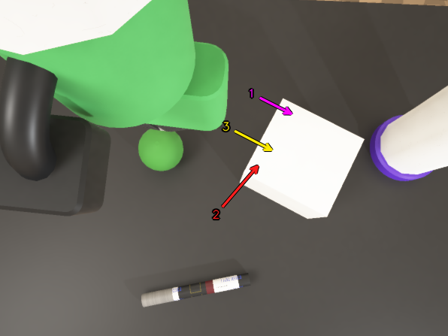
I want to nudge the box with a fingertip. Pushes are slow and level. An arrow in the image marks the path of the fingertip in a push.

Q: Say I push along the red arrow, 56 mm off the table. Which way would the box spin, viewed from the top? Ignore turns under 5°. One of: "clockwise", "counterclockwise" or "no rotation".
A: clockwise
